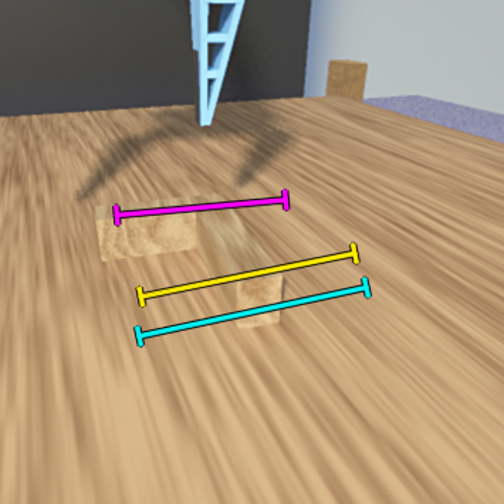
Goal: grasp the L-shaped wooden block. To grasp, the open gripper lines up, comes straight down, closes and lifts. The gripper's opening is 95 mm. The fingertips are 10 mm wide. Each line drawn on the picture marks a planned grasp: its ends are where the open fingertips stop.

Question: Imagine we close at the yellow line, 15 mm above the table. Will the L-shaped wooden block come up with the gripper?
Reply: Yes
